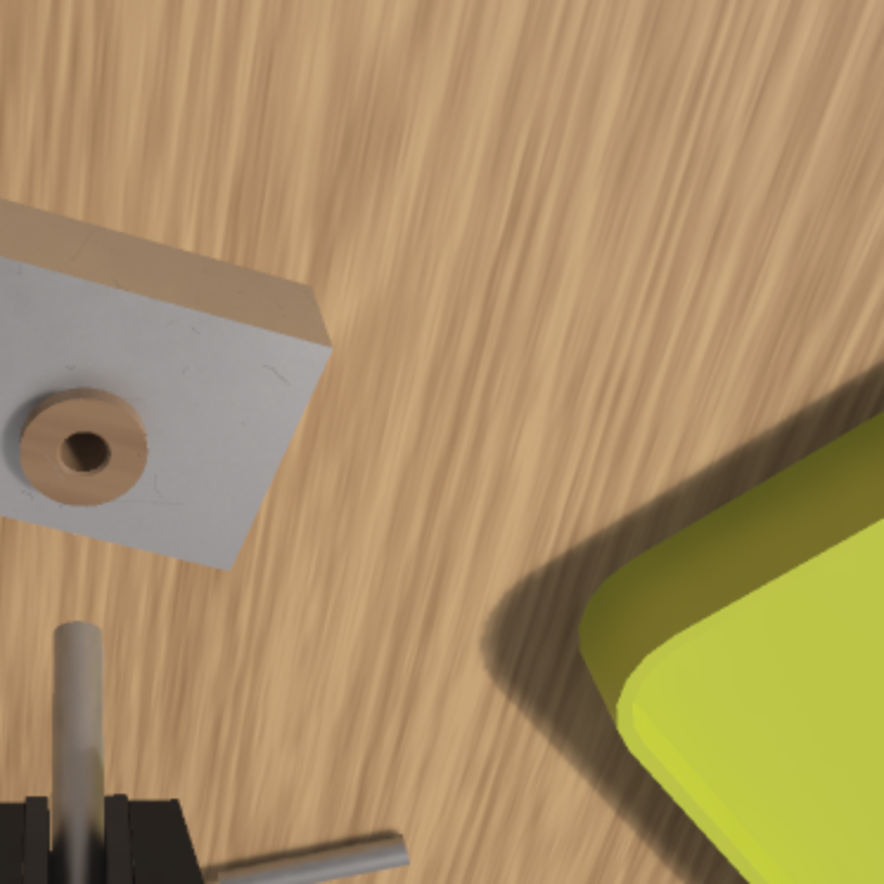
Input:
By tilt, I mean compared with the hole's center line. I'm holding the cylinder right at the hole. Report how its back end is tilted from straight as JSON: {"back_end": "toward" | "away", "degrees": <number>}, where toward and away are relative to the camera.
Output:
{"back_end": "away", "degrees": 20}

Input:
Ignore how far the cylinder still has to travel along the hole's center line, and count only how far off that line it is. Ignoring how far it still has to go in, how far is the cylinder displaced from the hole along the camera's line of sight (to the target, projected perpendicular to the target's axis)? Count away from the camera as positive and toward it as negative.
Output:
+3.3 mm

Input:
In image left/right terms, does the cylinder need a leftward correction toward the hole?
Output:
No

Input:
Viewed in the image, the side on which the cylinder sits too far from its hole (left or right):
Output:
Left

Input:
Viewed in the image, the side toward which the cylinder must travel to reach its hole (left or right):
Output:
Right
